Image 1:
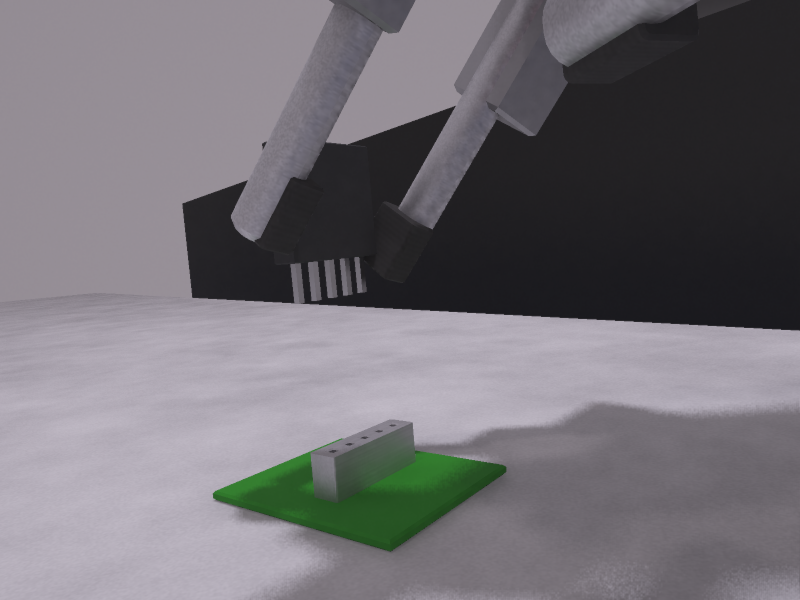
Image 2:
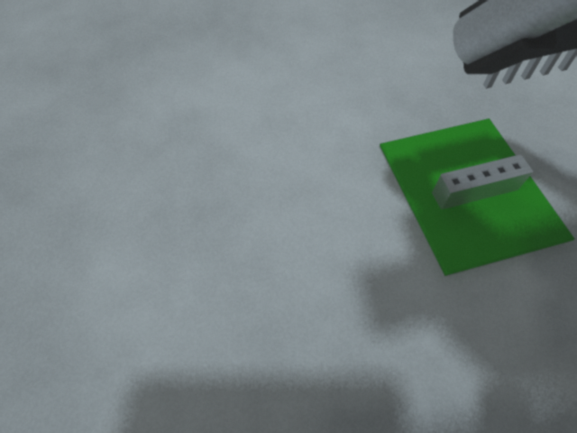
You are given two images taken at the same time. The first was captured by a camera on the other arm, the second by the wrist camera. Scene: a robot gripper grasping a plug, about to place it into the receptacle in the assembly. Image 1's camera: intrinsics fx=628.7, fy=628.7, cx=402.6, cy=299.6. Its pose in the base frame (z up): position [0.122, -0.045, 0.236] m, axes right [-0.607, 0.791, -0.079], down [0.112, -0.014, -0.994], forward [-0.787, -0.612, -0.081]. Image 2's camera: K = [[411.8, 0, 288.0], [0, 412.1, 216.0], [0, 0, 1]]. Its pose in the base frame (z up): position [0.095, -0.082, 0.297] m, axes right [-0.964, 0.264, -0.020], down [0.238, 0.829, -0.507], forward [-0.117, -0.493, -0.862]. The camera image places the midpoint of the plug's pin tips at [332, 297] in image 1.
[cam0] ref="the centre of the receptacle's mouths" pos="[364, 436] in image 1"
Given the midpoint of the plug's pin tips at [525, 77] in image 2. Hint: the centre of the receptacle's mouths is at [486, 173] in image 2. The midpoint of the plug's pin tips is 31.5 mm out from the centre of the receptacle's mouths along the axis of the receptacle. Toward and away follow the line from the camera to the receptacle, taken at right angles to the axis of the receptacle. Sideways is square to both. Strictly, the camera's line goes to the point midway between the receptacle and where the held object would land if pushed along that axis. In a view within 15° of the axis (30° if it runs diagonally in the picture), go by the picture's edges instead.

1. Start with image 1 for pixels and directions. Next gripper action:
Move the plug 4 mm to the right and 4 mm toward the viewer. Then guide it straight in.
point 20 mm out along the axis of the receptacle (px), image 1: [357, 348]
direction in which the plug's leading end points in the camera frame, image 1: [0.09, 0.99, 0.09]
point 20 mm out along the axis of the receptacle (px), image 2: [517, 127]
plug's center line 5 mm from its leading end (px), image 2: [535, 60]
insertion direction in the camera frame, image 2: [0.02, 0.51, 0.86]
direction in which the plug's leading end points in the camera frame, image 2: [0.03, 0.50, 0.86]
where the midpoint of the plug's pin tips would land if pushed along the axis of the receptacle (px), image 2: [477, 158]
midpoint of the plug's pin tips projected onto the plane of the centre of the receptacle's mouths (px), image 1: [344, 433]
